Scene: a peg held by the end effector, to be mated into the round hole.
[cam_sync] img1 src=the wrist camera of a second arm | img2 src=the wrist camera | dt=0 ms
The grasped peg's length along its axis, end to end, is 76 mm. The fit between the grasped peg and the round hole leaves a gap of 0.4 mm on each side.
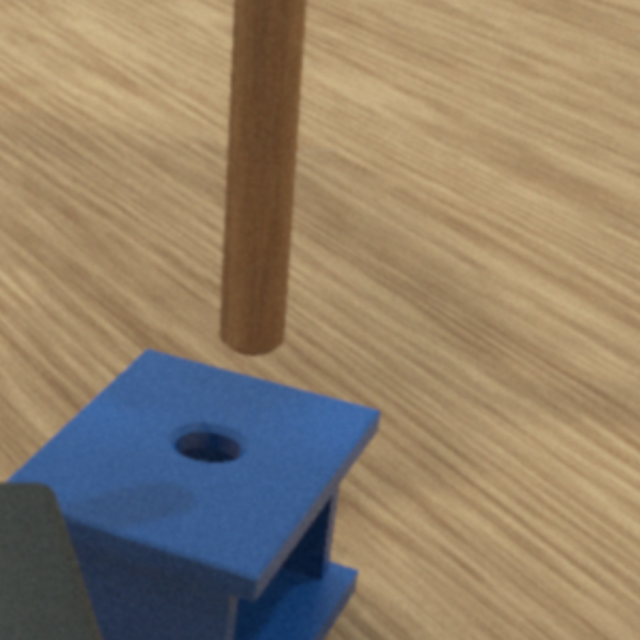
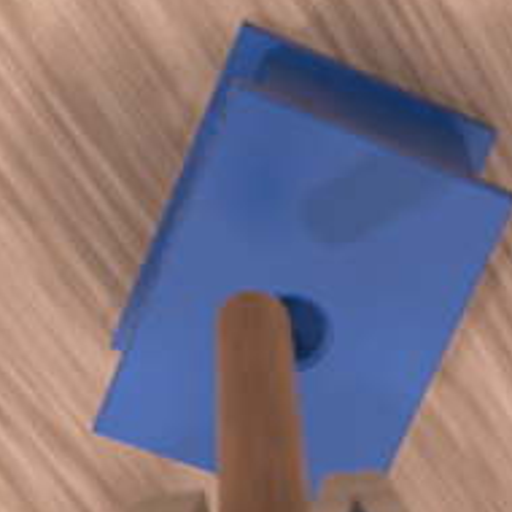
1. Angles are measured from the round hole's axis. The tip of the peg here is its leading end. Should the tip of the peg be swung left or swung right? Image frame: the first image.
It should be swung left.

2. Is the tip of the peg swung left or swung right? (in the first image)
It's swung right.

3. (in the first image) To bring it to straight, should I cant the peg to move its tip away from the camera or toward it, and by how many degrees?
Tip toward the camera, 4°

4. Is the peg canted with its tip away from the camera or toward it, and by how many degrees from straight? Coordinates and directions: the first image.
Tip away from the camera, 4°

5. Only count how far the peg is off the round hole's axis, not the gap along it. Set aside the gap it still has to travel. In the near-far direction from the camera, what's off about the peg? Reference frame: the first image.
It's too near the camera.

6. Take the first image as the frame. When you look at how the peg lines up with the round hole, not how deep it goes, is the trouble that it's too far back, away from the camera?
No

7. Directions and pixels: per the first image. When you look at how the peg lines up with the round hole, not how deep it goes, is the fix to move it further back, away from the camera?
Yes

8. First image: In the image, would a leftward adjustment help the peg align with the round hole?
Yes

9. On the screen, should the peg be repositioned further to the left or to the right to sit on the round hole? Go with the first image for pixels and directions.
It should be repositioned further to the left.

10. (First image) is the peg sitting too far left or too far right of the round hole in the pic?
too far right
